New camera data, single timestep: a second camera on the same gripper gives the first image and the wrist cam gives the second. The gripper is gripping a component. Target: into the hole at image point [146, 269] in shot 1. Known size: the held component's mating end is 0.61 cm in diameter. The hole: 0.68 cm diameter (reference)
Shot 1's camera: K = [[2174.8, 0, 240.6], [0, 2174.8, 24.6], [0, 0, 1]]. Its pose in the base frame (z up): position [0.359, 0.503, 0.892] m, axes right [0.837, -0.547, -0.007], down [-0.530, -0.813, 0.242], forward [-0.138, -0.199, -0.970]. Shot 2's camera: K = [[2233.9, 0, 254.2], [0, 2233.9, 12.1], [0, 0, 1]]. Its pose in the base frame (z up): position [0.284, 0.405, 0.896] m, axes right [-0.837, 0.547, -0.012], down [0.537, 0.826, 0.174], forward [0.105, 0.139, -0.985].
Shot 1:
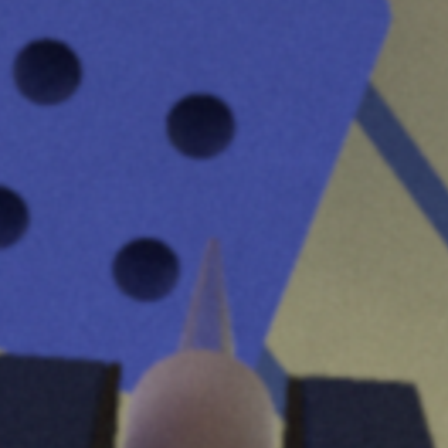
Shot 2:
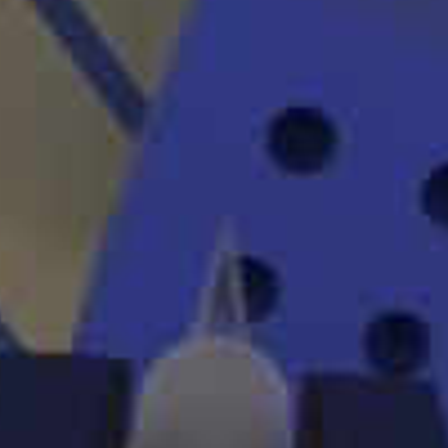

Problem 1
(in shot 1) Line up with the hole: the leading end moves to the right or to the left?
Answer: left
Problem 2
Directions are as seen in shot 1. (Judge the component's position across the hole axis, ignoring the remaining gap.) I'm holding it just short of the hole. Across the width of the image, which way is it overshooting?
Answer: To the right.
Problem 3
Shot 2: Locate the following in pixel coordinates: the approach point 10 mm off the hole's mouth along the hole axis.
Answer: (302, 166)
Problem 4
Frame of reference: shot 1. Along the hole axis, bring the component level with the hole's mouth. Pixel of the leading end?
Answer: (215, 211)
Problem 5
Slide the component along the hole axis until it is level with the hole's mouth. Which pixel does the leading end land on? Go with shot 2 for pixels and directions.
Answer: (229, 202)
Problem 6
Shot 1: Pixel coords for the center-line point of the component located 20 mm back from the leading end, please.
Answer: (208, 316)
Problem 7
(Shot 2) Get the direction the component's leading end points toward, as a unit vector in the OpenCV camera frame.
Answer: [0.01, -0.21, 0.98]
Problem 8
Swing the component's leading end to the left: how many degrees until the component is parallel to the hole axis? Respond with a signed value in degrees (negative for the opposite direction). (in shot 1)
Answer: 0
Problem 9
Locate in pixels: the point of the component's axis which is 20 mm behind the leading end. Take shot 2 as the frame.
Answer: (221, 302)
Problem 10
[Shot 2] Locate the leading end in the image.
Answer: (227, 228)
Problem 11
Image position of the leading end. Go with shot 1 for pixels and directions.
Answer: (213, 243)
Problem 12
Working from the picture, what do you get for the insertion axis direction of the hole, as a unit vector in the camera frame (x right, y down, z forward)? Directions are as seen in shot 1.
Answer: [0.01, -0.24, 0.97]
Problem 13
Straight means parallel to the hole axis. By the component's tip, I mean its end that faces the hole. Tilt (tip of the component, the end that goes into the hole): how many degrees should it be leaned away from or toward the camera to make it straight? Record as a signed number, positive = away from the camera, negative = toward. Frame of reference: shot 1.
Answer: -2°
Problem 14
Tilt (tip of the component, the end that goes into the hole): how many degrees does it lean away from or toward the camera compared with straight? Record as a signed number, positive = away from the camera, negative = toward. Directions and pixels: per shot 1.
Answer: 2°
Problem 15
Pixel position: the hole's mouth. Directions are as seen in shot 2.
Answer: (301, 140)
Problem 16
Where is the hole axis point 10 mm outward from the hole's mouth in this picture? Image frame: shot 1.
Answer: (140, 307)
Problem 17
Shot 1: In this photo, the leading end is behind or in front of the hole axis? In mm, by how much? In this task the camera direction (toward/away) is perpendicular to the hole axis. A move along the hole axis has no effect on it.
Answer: in front, 6.7 mm
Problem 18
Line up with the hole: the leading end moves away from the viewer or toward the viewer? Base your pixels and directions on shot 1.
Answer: away
